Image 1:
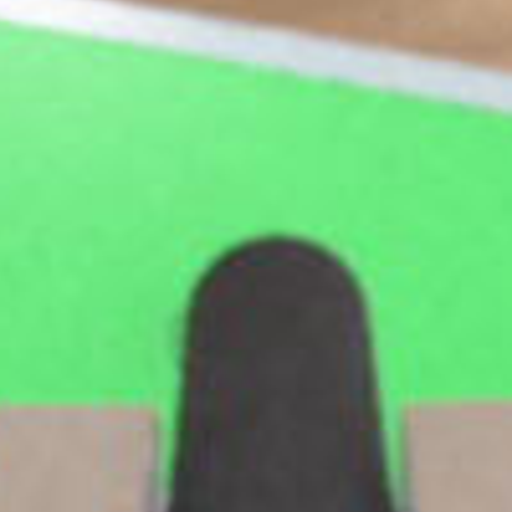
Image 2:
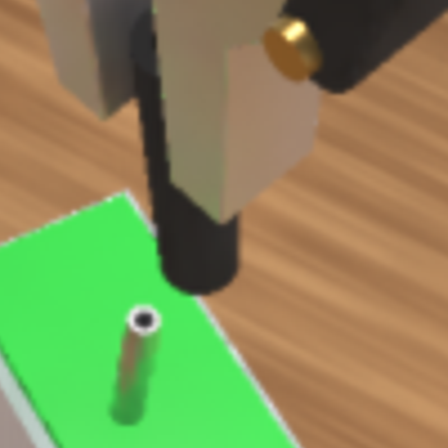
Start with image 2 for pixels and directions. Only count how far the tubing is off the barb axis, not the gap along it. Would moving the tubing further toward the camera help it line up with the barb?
Yes
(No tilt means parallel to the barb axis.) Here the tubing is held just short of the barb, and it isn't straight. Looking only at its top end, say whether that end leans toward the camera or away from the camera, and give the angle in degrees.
Toward the camera, 4°
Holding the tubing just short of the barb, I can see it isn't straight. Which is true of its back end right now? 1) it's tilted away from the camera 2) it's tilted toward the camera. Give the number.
2
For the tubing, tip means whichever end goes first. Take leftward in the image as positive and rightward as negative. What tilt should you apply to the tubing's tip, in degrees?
10°
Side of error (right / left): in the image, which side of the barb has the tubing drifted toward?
Right
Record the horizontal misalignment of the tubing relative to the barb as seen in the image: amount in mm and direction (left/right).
5.4 mm right
